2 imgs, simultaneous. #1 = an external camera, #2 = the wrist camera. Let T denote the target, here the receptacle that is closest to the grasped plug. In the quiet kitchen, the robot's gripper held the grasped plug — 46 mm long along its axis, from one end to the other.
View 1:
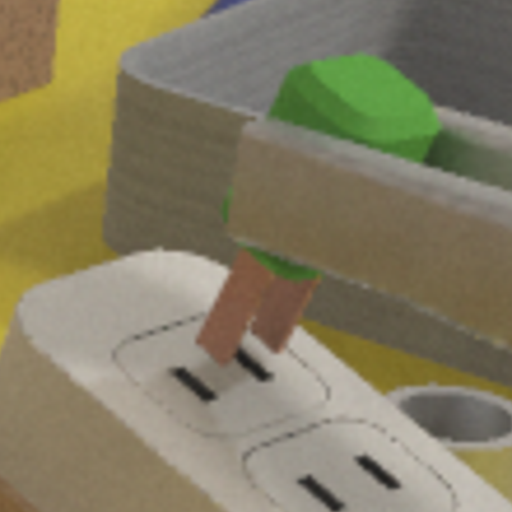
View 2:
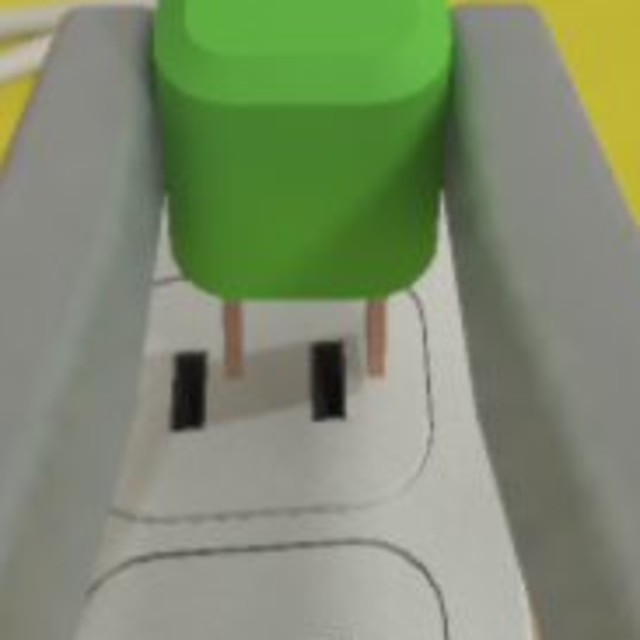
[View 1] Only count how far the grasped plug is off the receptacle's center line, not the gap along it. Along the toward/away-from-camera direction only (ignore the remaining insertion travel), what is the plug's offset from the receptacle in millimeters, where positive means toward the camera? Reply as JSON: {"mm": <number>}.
{"mm": -4.8}

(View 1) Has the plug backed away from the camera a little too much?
Yes

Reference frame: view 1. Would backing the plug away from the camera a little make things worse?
Yes

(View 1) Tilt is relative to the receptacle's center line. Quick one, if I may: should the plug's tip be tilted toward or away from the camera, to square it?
Away

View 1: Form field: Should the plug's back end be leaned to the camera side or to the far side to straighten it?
The back end should be leaned 4.4° to the camera side.

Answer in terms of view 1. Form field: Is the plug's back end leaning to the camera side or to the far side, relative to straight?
The back end leans 4.4° to the far side.

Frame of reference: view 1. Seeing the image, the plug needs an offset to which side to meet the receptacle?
The left

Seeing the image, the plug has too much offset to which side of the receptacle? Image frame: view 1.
The right

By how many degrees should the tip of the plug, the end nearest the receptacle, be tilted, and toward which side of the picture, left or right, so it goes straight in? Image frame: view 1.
4.6° to the right
